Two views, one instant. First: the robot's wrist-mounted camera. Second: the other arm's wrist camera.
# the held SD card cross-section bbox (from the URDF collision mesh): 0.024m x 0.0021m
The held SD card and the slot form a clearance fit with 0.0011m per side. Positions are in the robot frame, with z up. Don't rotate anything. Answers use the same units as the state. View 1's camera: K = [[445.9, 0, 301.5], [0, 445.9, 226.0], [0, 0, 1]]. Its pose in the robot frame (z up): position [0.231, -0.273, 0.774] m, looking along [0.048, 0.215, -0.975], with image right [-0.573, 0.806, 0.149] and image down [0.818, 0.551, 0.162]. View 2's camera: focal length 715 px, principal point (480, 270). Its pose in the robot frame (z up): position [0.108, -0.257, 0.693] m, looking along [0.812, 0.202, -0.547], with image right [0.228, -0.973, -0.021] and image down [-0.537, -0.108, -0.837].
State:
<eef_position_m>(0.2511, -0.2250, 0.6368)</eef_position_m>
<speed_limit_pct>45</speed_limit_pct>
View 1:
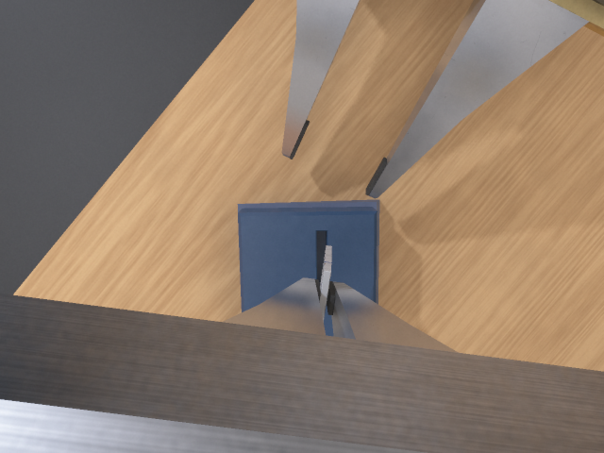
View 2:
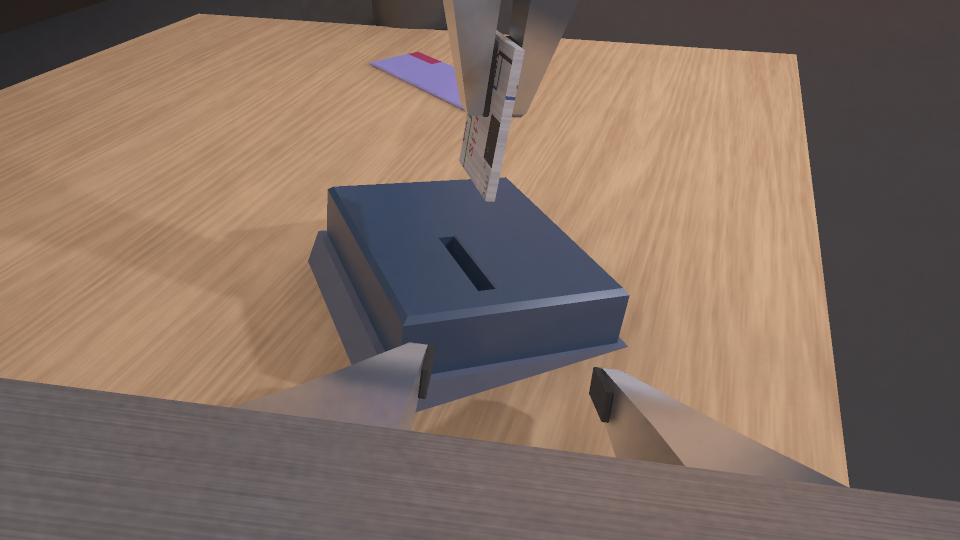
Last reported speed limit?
45%
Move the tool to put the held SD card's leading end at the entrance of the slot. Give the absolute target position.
(0.2490, -0.2226, 0.6165)
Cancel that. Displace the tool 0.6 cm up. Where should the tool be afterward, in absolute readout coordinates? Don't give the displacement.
(0.2511, -0.2250, 0.6428)
